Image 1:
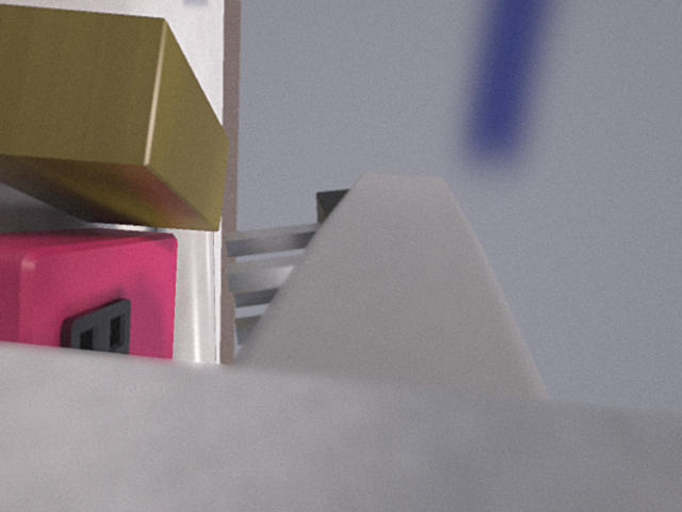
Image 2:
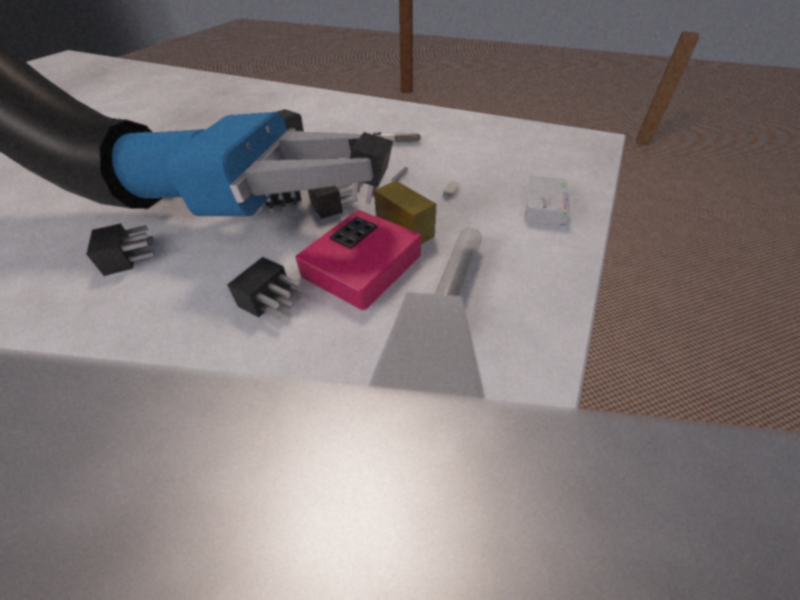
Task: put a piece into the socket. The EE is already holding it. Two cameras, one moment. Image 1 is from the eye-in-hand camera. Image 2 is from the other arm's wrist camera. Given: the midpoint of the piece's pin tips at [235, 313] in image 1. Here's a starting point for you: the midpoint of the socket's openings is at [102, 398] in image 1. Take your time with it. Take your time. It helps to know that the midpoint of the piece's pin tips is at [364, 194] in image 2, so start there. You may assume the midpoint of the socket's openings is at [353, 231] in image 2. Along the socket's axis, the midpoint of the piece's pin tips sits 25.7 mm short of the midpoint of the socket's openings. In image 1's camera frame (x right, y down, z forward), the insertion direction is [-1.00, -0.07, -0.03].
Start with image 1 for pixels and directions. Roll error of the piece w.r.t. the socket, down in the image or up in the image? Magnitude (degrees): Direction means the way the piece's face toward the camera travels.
Down, 24.8°
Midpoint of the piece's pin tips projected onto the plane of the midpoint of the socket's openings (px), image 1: [103, 303]
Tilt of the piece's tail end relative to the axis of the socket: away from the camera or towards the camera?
Away
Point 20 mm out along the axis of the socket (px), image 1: [202, 404]
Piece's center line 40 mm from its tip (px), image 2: [372, 147]
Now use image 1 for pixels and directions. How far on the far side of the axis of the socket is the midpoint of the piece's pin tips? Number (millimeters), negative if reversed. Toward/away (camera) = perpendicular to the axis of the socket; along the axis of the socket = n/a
-6.5
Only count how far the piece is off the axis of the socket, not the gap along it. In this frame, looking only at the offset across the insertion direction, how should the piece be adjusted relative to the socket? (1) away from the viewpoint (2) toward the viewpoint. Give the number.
1
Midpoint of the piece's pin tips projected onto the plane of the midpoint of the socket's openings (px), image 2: [367, 219]
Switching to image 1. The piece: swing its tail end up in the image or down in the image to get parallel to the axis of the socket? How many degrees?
Down, 12.9°
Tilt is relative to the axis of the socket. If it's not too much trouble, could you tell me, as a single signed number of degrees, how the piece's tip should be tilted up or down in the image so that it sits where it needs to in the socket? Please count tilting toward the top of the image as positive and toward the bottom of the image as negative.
+12.9°
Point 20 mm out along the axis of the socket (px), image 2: [350, 211]
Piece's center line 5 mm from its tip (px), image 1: [261, 309]
